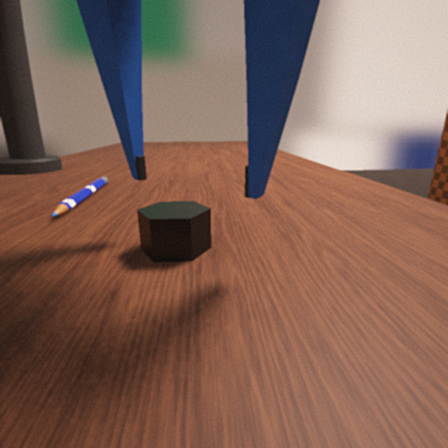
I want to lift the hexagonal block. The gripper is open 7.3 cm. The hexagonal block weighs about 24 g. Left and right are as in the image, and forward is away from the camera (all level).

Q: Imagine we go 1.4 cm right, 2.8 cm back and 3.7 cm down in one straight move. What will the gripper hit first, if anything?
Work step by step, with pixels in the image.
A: Path of the gripper's tip: (188, 187) to (214, 274)
Height above the table: 3.7 cm to 0.1 cm
After 1.8 cm, a finger hits the hexagonal block at (147, 206).
Answer: The hexagonal block
